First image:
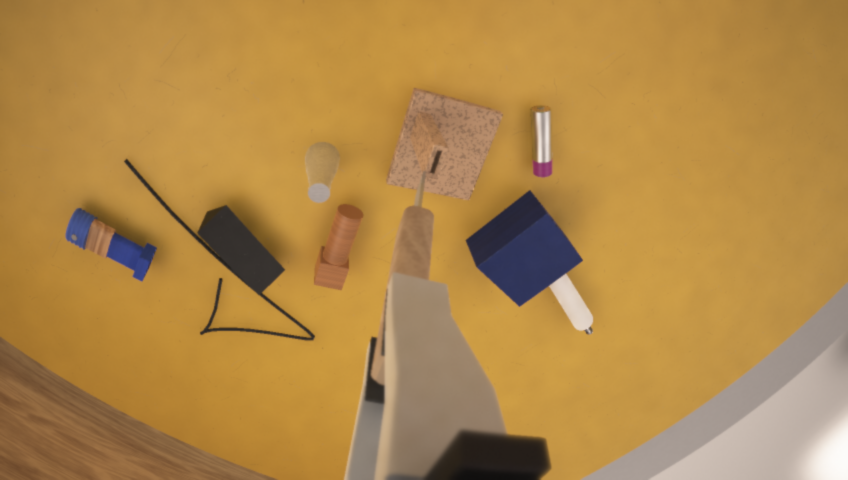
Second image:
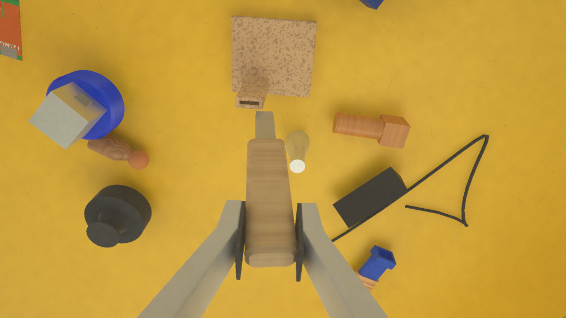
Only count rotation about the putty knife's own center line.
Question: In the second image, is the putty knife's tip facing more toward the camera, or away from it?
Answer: away
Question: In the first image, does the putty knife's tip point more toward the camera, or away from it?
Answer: away
